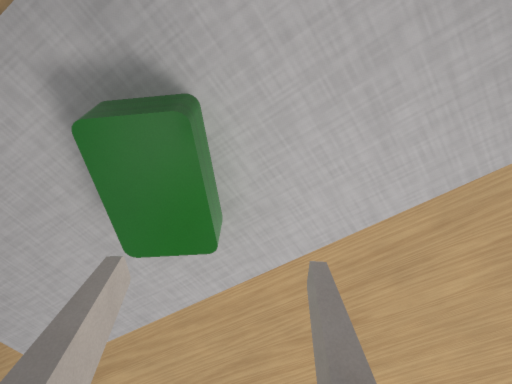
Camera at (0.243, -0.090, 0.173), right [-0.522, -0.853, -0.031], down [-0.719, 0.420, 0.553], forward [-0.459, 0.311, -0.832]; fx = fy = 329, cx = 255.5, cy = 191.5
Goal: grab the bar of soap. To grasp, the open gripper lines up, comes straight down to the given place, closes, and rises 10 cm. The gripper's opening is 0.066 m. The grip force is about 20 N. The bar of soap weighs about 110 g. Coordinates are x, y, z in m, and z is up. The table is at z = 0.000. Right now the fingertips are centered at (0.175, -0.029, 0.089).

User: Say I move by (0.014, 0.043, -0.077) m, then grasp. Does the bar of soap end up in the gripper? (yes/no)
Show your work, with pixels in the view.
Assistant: Open fingertips: (103, 180) and (216, 182)
Their height above the table: 0.012 m
Way in: clear.
The fingers overlap it by 0.015 m from their tips.
Width at the pads: 0.060 m
Once gripped, the pads press on it about 5° from head-on.
Weight: about 110 g
Center of mass: (159, 182), 0.001 m horizontally from the middle of where it's gripped
The pads can hold that.
Answer: yes

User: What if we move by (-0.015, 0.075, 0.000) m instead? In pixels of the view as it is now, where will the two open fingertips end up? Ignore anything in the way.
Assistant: (30, 343) and (173, 348)

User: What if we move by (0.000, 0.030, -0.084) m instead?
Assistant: (140, 181) and (248, 183)

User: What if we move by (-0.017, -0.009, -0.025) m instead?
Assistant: (188, 242) and (337, 245)

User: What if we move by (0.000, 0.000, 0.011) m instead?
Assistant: (116, 290) and (311, 296)

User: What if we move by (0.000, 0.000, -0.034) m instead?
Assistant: (154, 210) and (300, 214)

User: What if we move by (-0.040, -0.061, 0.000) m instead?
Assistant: (327, 276) and (511, 281)

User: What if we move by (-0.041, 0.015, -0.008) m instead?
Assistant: (171, 320) and (316, 325)
